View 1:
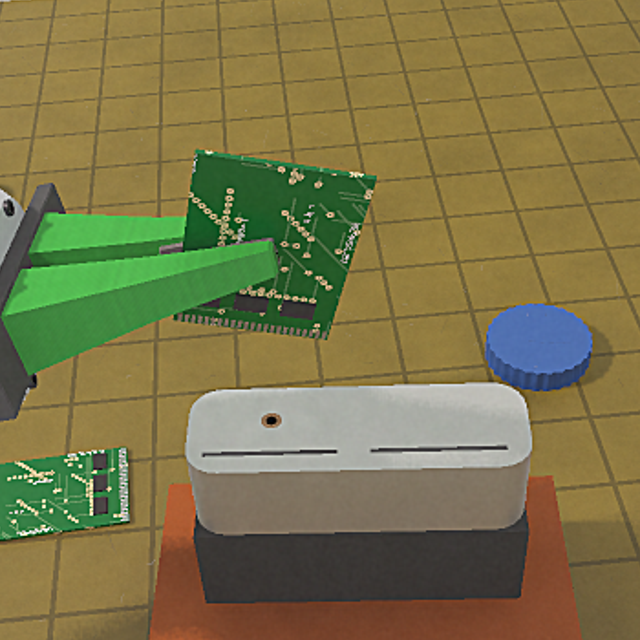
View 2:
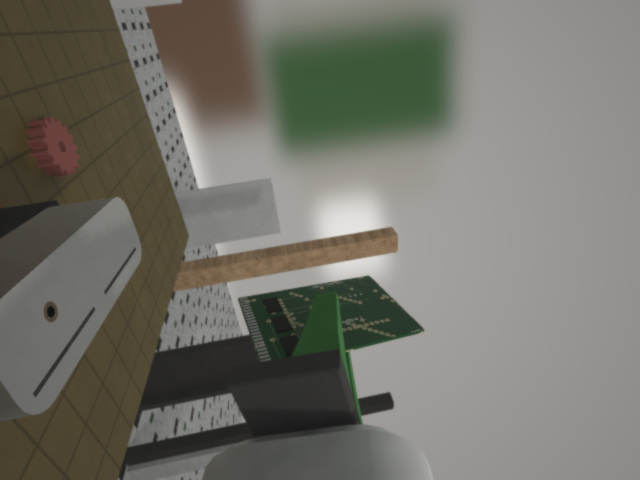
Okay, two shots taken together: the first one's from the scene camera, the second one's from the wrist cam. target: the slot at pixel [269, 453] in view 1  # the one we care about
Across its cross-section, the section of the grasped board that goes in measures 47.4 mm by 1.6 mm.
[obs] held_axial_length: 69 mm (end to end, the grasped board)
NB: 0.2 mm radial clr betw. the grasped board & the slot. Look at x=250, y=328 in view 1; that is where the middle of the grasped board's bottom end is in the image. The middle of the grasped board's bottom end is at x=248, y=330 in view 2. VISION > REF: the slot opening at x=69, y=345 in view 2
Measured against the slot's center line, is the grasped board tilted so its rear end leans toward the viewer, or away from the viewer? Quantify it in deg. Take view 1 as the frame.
11° toward

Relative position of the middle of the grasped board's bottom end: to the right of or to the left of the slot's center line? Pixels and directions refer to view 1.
Left

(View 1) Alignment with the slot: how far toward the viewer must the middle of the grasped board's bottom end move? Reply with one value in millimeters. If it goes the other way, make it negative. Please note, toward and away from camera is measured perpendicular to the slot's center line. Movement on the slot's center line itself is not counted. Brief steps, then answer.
View 1: leading end at x=250, y=328, slot at x=269, y=453
View 2: leading end at x=248, y=330, slot at x=69, y=345
Let g be the gap along the axis, d the offset away from view 1's camera, and s the offset to the right in view 1
s ≈ -1.6 mm
In view 1 it looks 38.3 mm out along the axis: 0.67 g + 0.74 d = 38.3
In view 2 it looks 59.3 mm out along the axis: 0.86 g - 0.35 d + 0.38 s = 59.3
Solving: g = 66.3 mm, d = -8.3 mm
Final answer: -8.3

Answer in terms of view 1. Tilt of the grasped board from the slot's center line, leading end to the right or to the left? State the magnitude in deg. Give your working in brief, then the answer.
Leading end at x=250, y=328
50 mm back along its center line: x=275, y=214
If it were straight, that would be at x=234, y=193
The difference has a component of 37.8 px to the right
At about 3.67 px/mm, that's 37.8 / 3.67 = 10.3 mm
Its rear end leans asin(10.3 / 50) = 12° that way, so its leading end points to the left
Final answer: 12° left
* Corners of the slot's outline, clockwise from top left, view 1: x=202, y=452, x=337, y=449, x=337, y=453, x=202, y=456
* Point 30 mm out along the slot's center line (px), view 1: x=263, y=392
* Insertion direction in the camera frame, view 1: [0.05, 0.71, 0.70]
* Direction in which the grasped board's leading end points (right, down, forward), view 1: [-0.18, 0.58, 0.80]
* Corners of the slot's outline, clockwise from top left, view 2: x=93, y=306, x=95, y=309, x=35, y=397, x=32, y=393
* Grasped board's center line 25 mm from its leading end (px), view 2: x=306, y=318
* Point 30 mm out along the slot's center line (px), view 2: x=150, y=330
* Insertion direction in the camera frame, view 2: [-0.98, 0.17, -0.09]
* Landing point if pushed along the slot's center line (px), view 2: x=77, y=362
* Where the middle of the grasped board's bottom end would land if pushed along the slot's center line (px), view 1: x=267, y=471

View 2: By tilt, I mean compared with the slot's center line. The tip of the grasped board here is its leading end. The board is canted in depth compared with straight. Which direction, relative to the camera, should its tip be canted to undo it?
Away from the camera

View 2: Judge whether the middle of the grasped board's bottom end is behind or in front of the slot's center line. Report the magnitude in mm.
4.6 mm behind

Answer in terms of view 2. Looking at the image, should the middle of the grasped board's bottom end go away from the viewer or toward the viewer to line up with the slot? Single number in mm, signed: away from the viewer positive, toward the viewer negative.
-4.6
